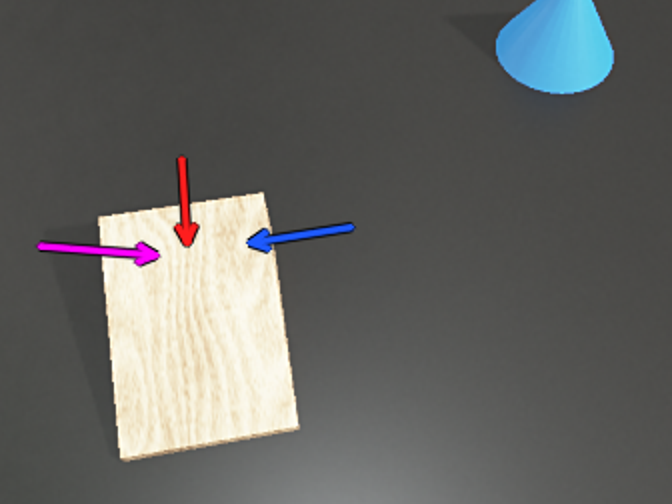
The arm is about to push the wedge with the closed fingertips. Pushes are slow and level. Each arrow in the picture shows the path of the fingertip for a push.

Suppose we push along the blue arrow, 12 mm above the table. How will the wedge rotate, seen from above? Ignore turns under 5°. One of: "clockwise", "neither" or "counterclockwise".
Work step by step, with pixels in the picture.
The push goes from (350, 227) to (251, 242).
In the picture, it goes mostly left.
The center of mass is at (197, 300). Projected to the push's height, it's at (193, 292).
The push's line passes above the center of mass.
Pushing left, above the center of mass, turns it counterclockwise.
Answer: counterclockwise
